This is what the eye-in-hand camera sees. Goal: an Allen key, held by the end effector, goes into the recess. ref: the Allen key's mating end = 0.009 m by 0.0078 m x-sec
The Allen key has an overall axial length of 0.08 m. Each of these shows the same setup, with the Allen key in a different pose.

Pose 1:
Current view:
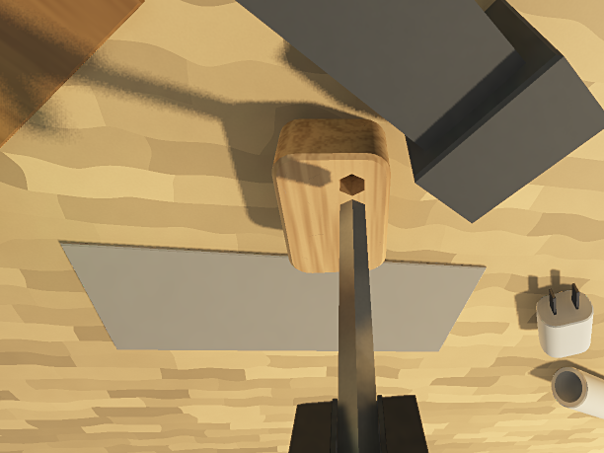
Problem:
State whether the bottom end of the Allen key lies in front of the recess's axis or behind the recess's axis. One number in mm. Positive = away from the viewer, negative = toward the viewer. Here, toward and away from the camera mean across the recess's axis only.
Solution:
0.0
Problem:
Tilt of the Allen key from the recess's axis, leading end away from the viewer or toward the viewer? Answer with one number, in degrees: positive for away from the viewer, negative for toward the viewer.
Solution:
0
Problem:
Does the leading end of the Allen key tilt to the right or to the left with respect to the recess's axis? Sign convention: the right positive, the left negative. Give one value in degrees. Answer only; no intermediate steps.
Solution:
0
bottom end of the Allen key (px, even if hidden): (352, 208)

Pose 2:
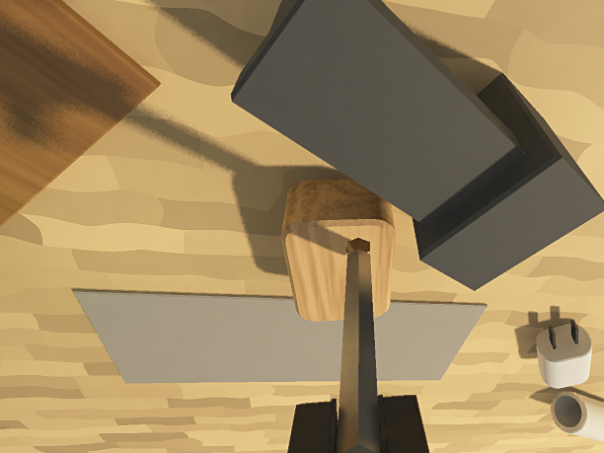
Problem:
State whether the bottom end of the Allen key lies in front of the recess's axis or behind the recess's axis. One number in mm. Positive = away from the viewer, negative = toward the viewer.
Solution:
1.9
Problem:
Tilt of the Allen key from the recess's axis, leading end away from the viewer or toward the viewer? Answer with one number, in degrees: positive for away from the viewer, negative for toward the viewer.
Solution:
20
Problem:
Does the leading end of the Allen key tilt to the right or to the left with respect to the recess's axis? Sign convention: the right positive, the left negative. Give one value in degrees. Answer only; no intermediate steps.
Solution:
1
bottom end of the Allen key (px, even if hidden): (358, 259)

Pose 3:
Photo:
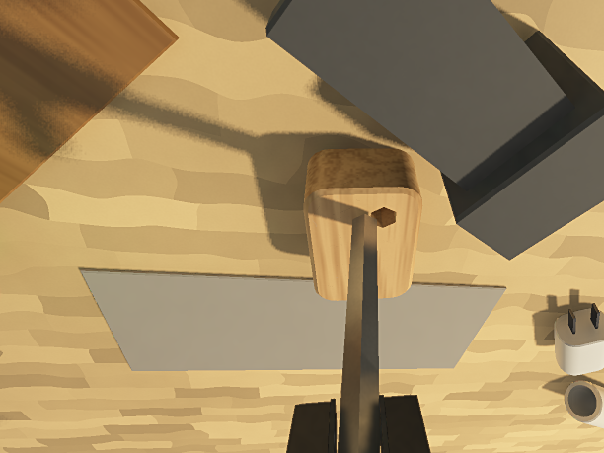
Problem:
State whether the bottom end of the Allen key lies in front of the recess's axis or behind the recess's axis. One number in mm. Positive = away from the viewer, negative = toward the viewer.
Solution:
-0.2
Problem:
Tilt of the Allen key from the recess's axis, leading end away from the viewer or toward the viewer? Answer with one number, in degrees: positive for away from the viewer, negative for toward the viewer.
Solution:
6
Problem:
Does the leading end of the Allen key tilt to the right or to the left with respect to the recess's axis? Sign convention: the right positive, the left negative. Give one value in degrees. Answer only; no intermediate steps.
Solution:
3
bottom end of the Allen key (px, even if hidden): (364, 223)

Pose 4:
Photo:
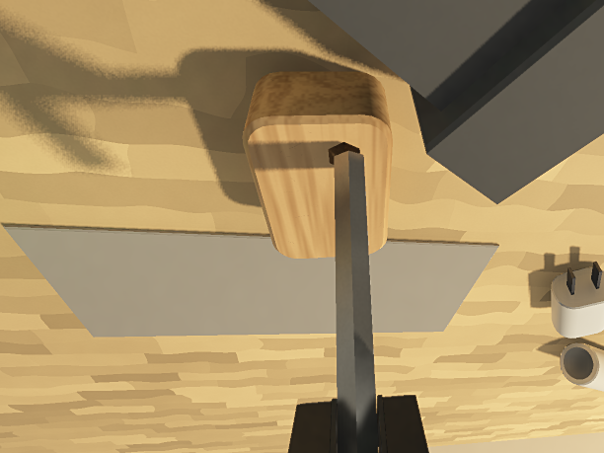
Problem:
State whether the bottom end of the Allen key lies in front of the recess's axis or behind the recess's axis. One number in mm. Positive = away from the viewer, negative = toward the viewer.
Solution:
-0.1
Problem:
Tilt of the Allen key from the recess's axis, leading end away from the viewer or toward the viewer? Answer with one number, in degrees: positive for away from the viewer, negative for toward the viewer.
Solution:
-17
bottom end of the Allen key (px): (349, 158)

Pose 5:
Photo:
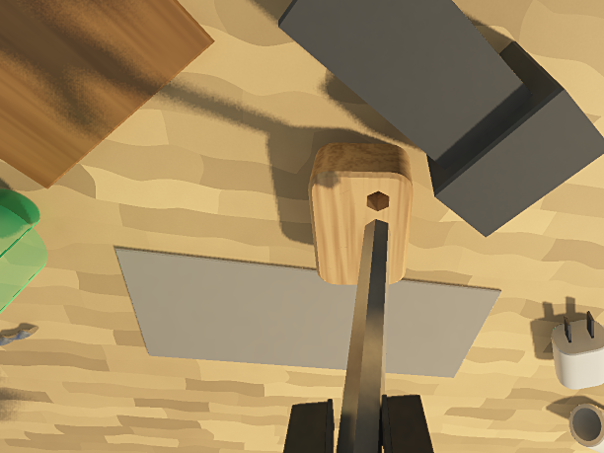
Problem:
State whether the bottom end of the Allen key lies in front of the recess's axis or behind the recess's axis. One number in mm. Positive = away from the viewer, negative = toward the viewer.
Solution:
-3.3
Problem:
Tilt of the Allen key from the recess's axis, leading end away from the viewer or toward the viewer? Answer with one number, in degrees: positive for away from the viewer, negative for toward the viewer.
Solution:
3
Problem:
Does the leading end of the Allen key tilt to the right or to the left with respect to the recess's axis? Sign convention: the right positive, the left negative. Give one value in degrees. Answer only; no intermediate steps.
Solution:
3
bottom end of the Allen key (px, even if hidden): (378, 228)

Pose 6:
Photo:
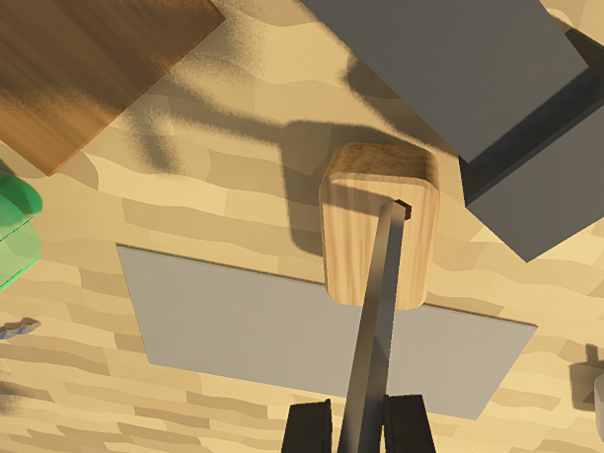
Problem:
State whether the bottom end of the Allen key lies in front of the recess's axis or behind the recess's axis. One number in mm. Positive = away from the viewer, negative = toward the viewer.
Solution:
-0.5
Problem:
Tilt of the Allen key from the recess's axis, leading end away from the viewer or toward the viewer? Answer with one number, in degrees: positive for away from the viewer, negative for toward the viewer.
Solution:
-7
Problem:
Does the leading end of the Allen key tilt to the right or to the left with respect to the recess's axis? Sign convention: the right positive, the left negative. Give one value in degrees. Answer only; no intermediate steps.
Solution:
1
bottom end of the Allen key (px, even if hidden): (393, 210)

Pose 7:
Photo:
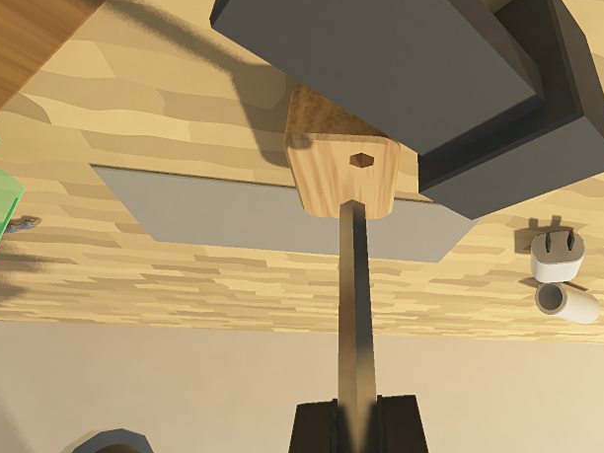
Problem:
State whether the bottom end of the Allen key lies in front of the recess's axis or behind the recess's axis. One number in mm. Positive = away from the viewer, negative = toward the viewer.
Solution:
-1.7
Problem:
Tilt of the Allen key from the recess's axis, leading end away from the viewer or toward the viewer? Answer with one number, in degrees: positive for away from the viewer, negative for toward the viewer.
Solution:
21
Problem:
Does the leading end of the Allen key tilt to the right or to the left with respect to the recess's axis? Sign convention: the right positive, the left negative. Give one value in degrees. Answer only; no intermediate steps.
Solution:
-3
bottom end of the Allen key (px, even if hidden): (352, 208)
